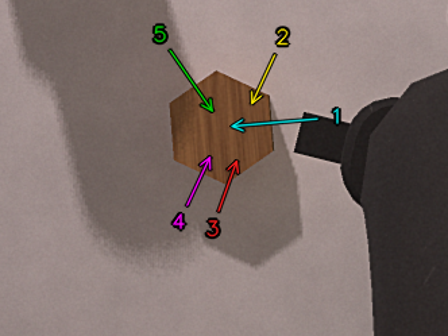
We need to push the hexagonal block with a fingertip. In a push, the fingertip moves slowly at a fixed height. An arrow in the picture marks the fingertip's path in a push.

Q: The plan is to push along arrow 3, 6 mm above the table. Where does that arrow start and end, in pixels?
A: From (218, 211) to (236, 161)

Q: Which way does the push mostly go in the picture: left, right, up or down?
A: up

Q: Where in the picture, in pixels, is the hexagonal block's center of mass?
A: (222, 127)

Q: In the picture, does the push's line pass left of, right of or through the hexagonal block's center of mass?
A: Right of it

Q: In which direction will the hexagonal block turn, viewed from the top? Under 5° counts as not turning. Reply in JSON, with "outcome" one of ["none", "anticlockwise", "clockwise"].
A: {"outcome": "anticlockwise"}
